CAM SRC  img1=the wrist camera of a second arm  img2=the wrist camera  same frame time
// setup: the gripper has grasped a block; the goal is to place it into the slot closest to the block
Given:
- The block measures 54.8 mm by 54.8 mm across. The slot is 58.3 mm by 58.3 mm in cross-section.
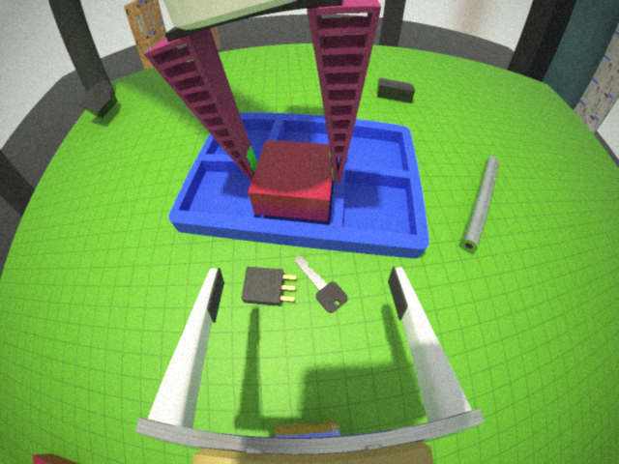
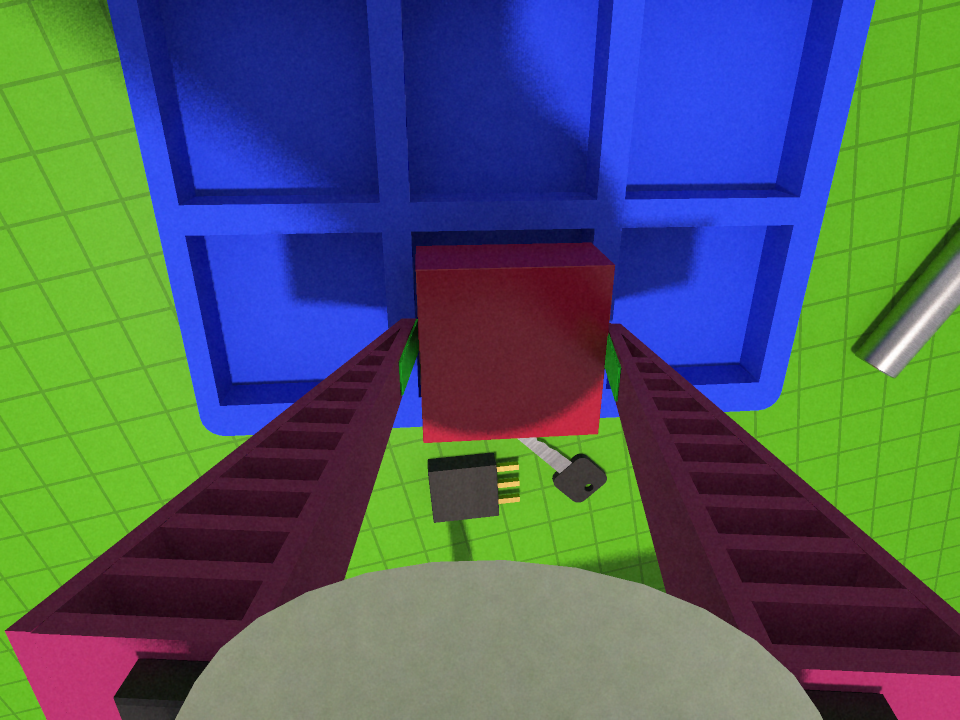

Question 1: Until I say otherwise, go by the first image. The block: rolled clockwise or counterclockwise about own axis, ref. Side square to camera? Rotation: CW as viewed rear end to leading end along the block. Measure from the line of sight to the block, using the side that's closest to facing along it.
clockwise
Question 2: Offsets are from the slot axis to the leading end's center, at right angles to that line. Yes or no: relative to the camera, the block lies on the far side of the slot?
No
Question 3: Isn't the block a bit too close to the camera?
Yes
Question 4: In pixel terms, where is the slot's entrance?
[296, 191]
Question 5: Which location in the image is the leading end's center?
[295, 188]
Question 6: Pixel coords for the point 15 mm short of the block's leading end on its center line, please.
[294, 176]
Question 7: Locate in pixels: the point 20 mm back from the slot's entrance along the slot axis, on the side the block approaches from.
[295, 174]
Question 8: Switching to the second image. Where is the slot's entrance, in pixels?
[502, 316]
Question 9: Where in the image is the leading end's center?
[503, 326]
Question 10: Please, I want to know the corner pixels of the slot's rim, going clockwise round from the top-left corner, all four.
[411, 231], [594, 228], [581, 390], [418, 397]
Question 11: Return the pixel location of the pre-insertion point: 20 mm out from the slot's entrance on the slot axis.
[511, 340]
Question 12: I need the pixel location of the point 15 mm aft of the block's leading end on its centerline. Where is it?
[509, 344]
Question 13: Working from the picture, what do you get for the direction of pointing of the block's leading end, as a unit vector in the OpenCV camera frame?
[-0.10, -0.42, 0.90]
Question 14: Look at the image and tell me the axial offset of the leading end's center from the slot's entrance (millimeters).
4.7
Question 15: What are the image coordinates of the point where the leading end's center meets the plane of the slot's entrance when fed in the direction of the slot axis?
[501, 321]
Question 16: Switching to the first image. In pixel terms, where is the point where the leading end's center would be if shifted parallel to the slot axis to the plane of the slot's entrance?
[295, 192]
